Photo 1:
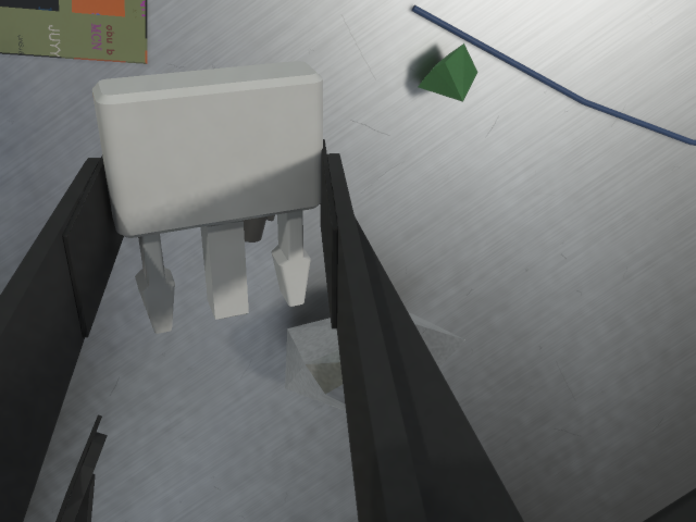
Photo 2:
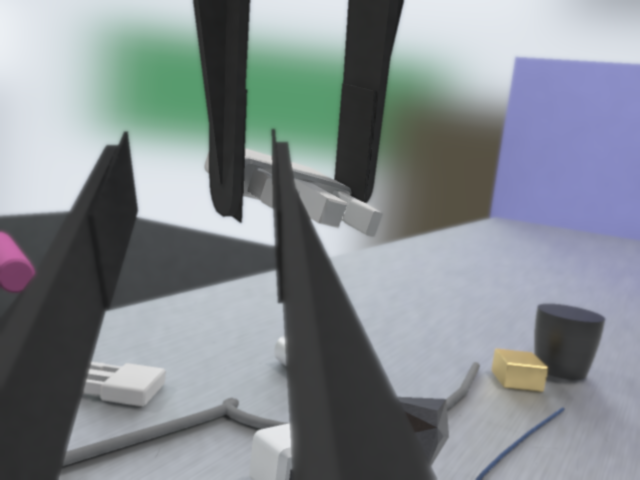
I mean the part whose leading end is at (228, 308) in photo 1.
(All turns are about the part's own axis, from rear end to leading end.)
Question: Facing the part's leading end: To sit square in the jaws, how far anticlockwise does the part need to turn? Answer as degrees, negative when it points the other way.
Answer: +16.7

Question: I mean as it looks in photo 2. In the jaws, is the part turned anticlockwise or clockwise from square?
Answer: clockwise

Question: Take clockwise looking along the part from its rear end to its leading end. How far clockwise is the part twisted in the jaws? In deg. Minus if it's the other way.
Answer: -16.7

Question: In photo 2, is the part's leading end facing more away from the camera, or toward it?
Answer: toward
